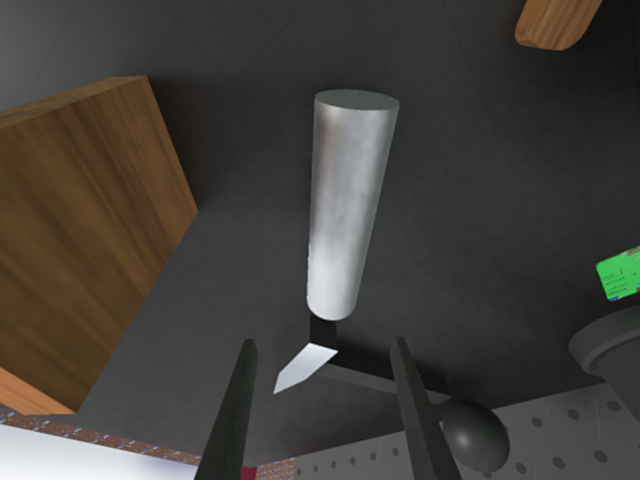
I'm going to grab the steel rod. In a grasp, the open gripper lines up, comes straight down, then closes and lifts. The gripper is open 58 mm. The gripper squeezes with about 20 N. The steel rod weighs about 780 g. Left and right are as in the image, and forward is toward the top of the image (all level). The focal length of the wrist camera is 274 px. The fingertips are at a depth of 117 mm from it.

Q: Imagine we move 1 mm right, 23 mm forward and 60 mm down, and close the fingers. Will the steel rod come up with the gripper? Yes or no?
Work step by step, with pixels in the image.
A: Open fingertips: (271, 222) and (378, 219)
Their height above the table: 11 mm
Way in: clear.
The fingers overlap it by 22 mm from their tips.
Width at the pads: 33 mm
Once gripped, the pads press on it head-on.
Weight: about 780 g
Center of mass: (340, 225), 1 mm horizontally from the middle of where it's gripped
The pads can hold that.
Answer: Yes

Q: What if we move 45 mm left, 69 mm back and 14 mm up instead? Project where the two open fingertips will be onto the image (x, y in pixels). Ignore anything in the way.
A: (187, 437) and (293, 435)

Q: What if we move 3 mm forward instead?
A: (255, 343) and (393, 340)

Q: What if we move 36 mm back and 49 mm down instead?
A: (277, 306) and (366, 304)

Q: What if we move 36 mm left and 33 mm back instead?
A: (193, 382) and (308, 380)
